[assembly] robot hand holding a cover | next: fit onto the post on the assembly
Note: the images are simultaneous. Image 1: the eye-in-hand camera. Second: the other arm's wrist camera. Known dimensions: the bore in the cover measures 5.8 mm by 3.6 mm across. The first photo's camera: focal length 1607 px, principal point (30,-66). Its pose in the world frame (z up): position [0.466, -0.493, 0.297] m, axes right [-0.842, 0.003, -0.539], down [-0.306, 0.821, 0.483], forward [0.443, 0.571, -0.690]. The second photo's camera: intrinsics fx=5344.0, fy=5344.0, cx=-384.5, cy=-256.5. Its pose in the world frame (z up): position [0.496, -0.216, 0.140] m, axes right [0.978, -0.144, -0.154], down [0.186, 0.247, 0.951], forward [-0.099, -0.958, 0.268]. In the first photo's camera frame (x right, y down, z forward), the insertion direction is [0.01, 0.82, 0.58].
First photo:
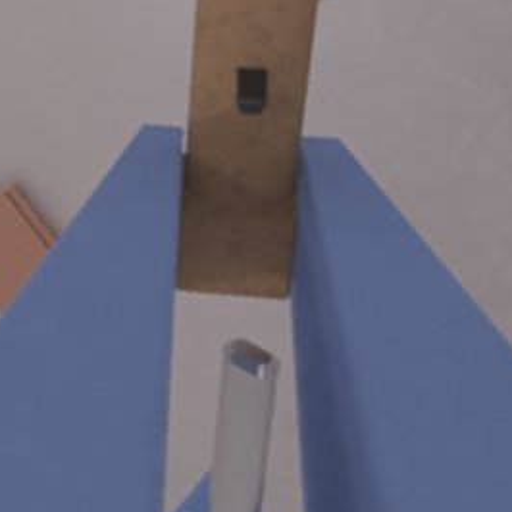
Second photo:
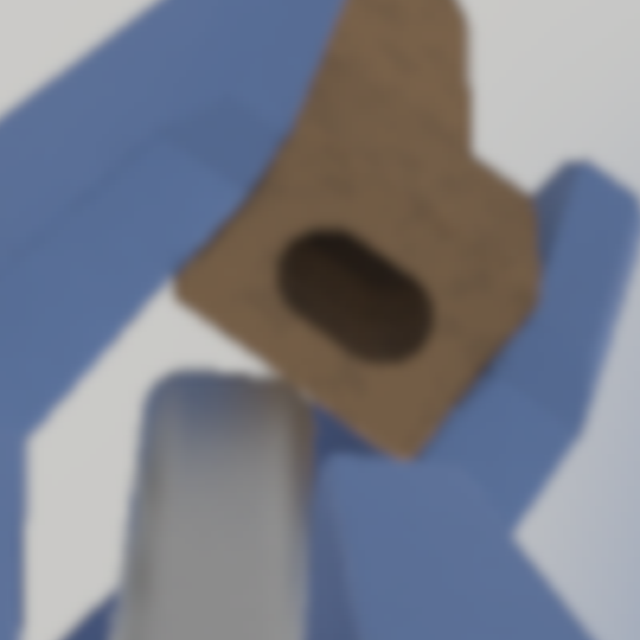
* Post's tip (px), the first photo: (252,351)
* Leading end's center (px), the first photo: (231,265)
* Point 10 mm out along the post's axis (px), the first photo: (260,275)
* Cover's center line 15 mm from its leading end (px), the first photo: (243,141)
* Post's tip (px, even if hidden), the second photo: (228,410)
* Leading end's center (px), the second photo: (355,296)
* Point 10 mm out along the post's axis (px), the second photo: (238,304)
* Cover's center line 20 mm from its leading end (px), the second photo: (360,112)
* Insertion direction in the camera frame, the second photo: [-0.14, 0.24, -0.96]
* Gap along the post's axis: 7.3 mm
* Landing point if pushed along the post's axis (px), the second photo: (352,373)
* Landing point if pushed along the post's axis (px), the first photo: (226,320)
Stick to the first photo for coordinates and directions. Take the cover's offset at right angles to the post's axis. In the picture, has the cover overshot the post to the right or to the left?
It has overshot to the left.
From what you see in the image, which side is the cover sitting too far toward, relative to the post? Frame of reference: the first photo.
The left
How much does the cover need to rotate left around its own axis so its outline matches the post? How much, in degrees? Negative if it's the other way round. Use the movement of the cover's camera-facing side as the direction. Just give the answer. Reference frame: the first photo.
32.0
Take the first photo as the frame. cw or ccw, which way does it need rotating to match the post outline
cw
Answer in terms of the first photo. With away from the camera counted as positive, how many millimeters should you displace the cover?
-3.3 mm
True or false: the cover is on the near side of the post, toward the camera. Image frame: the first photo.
False
